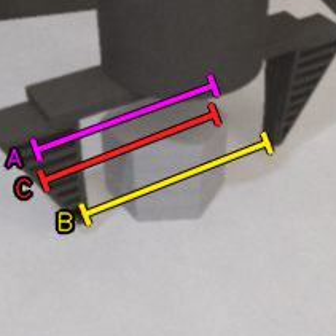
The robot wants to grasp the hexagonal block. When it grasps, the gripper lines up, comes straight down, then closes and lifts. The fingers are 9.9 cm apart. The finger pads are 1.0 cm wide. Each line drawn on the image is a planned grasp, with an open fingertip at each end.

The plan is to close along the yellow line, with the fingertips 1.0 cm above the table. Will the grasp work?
Yes
